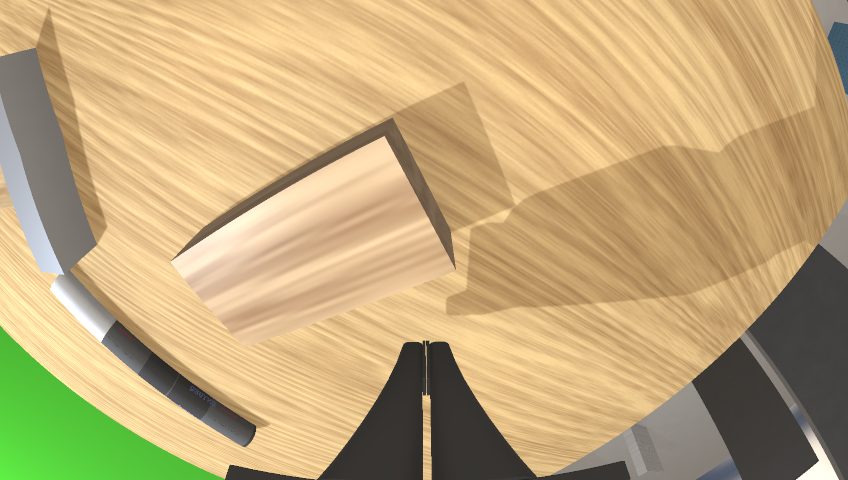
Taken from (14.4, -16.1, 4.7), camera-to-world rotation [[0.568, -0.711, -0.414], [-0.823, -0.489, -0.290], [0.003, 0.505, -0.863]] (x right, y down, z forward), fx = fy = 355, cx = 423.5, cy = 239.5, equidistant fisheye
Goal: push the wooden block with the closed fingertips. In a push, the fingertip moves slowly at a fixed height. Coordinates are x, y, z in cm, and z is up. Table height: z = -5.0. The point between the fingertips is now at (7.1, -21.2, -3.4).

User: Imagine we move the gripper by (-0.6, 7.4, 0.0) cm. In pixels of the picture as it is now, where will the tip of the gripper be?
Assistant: (215, 254)

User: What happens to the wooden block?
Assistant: It slides, and turns clockwise by about 40° (seen from above).

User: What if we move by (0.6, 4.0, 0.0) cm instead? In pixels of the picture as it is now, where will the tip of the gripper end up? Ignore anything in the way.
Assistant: (325, 283)

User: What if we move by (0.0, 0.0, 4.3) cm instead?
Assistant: (427, 468)

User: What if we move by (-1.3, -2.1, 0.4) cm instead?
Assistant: (452, 396)
